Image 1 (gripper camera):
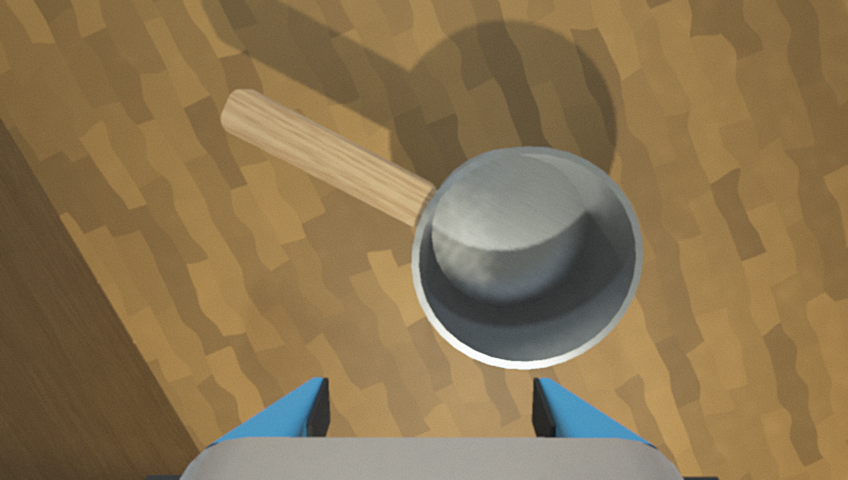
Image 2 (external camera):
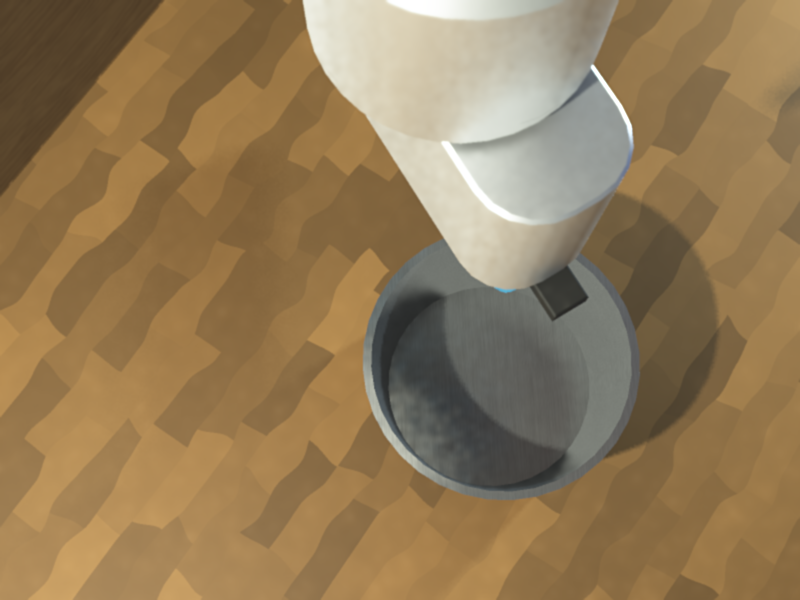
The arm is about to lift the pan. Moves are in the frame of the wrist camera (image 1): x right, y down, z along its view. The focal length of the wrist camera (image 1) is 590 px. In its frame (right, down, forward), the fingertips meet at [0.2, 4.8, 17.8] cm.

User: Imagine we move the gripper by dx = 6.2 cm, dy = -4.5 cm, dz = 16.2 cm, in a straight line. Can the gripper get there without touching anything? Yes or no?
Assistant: No

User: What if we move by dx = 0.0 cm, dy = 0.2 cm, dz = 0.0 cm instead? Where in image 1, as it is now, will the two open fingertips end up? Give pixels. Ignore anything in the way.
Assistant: [329, 404] and [532, 405]

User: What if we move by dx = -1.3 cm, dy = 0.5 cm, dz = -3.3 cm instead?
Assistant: [255, 456] and [503, 457]

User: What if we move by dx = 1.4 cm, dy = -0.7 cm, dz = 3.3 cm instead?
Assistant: [383, 355] and [553, 355]
